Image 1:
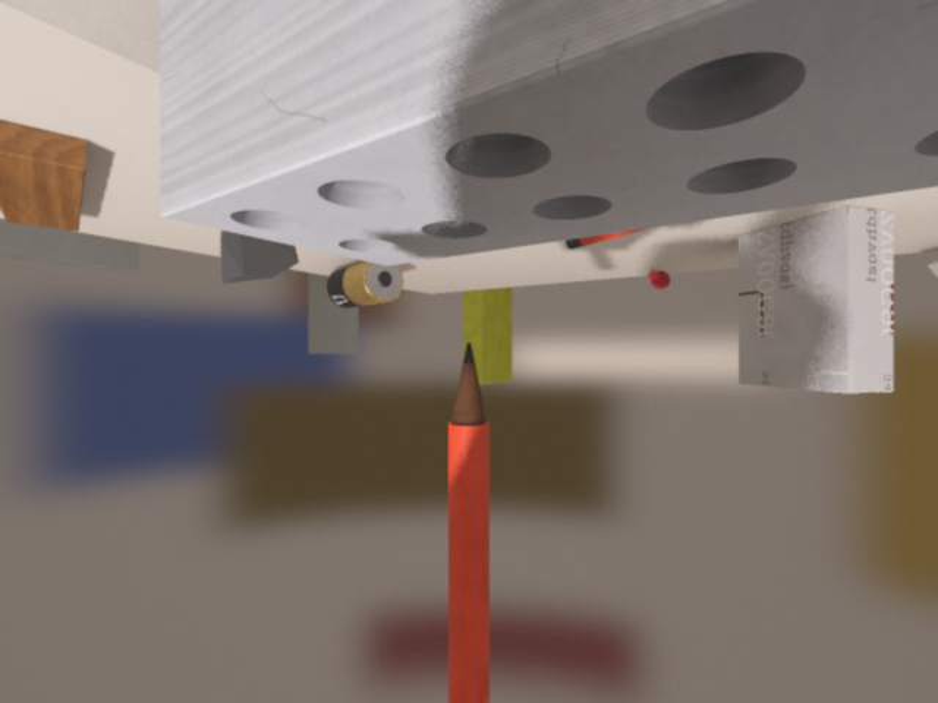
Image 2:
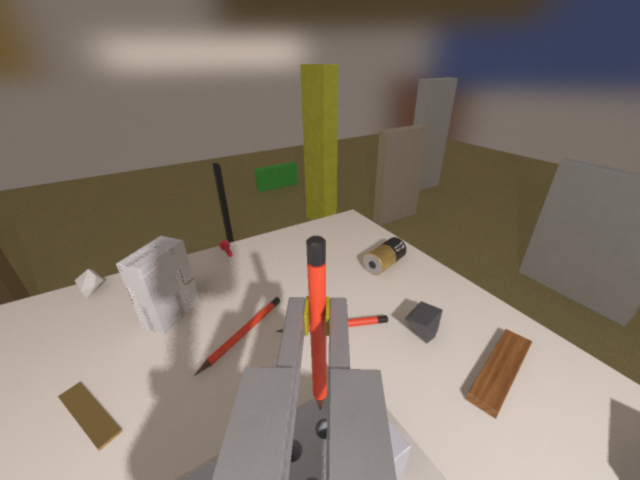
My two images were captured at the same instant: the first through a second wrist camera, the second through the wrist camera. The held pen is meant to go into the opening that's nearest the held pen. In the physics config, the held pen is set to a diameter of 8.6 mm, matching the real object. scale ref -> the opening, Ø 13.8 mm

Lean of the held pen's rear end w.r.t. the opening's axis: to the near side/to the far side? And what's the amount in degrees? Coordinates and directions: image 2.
0°
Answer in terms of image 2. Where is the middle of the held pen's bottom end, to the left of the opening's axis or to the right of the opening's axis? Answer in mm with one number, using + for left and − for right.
+3.0
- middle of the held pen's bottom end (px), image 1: (468, 342)
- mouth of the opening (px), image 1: (454, 230)
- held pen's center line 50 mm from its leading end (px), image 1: (468, 585)
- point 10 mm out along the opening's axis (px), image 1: (454, 278)
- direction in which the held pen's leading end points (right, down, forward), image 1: [0.00, -1.00, 0.00]
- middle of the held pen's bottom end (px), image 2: (320, 409)
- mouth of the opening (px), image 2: (325, 428)
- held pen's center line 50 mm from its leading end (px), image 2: (318, 356)
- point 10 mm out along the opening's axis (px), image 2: (325, 420)
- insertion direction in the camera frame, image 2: [0.02, 0.86, 0.50]
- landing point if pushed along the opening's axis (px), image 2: (320, 430)
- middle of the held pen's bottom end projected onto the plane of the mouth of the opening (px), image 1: (468, 228)
